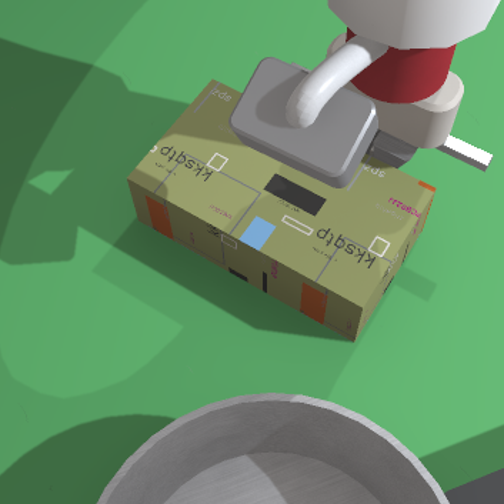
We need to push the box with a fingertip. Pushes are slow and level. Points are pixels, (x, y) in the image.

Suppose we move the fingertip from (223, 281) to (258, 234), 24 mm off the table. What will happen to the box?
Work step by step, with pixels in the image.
In the image, it goes mostly up.
The center of mass is at (280, 205).
The push's line passes through the center of mass.
Pushing up, through the center of mass, slides it with almost no turn.
Answer: It slides along with almost no turn.
